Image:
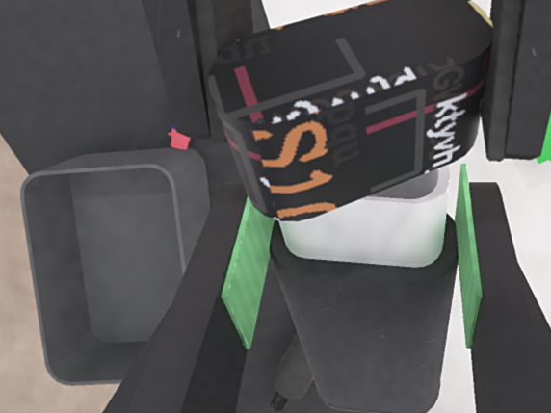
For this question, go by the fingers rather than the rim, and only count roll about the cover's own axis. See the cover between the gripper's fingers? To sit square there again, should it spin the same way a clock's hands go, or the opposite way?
It should spin the same way as a clock's hands, by 30°.
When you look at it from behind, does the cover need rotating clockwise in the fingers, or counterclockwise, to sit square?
clockwise
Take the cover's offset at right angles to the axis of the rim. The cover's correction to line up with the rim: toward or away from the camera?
Away
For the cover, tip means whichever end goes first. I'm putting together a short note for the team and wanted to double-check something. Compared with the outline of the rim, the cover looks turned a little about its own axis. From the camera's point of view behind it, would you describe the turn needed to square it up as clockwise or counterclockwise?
Clockwise
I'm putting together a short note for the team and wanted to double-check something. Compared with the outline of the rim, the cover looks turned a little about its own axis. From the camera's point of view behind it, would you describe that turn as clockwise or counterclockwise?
Counterclockwise
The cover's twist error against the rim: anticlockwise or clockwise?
The twist error is anticlockwise.
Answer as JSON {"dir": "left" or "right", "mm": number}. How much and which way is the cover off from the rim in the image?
{"dir": "right", "mm": 1.4}
